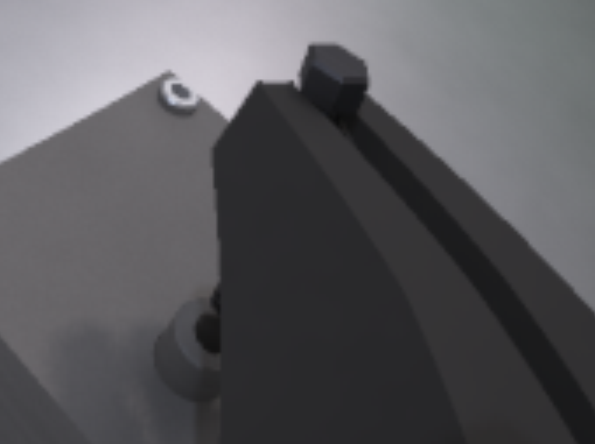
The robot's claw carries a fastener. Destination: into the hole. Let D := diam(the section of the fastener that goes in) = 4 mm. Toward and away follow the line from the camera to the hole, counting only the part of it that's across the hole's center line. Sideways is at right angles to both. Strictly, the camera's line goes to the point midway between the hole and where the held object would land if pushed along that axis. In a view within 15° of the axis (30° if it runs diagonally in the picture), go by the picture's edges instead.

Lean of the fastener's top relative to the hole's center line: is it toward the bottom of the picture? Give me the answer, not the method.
no
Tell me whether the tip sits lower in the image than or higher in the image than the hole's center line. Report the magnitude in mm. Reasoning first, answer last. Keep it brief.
Tip at (224, 306), hole at (215, 334)
Gap along the axis ≈ 3.4 mm
Pushed straight in, it lands at (210, 324)
Its miss has a component of 10.1 px toward the top of the picture
Scale that way ≈ 8.39 px/mm
Offset = 10.1 / 8.39 = 1.2 mm
Answer: higher, 1.2 mm
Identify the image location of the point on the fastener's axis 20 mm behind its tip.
(298, 161)
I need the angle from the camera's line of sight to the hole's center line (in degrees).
46°
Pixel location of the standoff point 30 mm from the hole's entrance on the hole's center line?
(355, 137)
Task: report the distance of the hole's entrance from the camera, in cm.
10.7 cm
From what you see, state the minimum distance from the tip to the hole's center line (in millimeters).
1.3 mm
